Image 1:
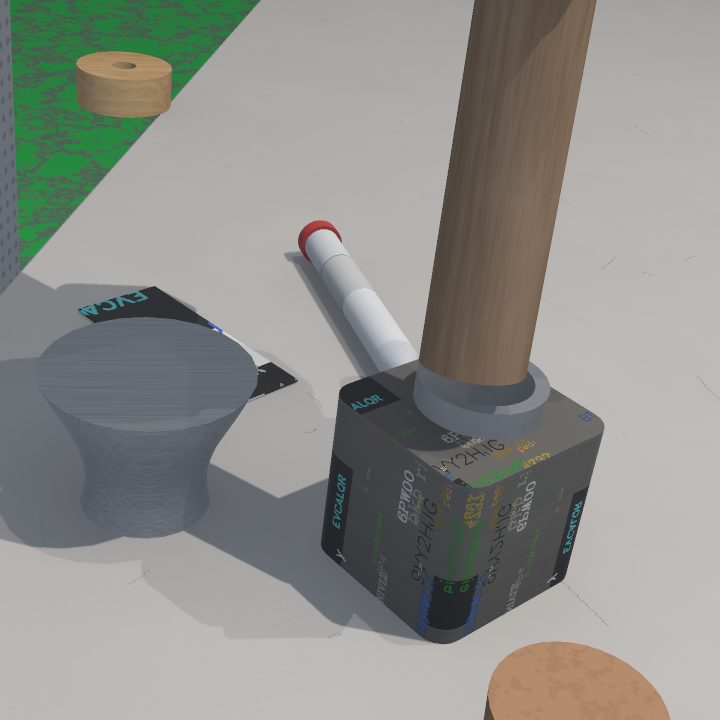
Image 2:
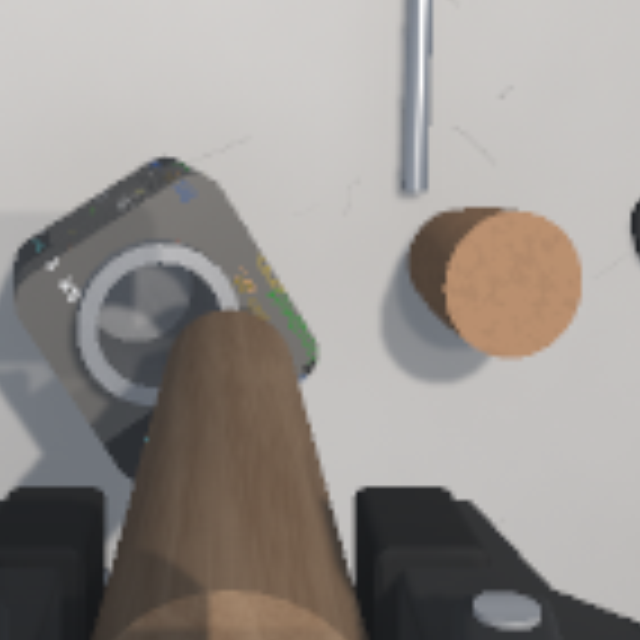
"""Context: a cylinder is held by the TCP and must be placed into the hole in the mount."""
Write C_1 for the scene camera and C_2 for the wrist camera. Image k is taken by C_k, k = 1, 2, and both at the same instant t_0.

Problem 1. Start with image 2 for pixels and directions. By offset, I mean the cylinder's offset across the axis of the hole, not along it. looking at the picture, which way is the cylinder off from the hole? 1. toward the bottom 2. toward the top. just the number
1
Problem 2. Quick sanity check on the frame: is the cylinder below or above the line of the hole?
Below
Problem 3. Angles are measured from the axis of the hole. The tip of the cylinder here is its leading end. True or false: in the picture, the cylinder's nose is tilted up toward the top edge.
False
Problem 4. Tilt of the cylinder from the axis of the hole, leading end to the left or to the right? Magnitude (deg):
Right, 11°
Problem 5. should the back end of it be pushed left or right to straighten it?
right
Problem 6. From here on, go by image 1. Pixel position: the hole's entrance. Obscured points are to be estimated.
(483, 377)
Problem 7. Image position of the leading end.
(472, 366)
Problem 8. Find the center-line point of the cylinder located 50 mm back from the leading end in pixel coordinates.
(511, 138)
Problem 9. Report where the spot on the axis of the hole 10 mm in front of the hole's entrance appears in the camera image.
(490, 340)
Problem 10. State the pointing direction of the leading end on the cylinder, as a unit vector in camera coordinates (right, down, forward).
[-0.13, 0.94, 0.32]
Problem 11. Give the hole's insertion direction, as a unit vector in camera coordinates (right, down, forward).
[-0.11, 0.86, 0.50]
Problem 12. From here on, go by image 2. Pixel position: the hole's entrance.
(160, 325)
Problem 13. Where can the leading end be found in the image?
(229, 373)
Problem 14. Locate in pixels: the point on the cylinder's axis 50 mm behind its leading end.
(229, 458)
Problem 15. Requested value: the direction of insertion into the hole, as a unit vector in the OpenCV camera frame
[-0.20, -0.05, 0.98]
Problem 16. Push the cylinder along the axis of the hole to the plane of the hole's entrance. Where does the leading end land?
(219, 359)
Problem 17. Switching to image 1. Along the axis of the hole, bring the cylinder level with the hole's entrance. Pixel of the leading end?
(465, 404)
